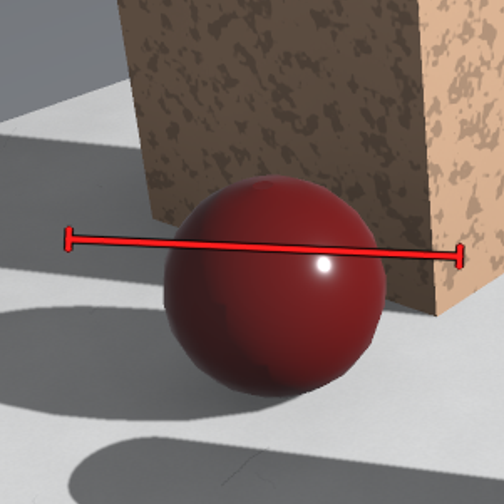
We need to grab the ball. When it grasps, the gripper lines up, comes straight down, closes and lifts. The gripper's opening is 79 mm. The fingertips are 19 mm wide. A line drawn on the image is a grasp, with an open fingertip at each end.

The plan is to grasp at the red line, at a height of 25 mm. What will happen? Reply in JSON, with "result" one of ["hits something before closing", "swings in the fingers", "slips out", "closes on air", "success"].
{"result": "success"}
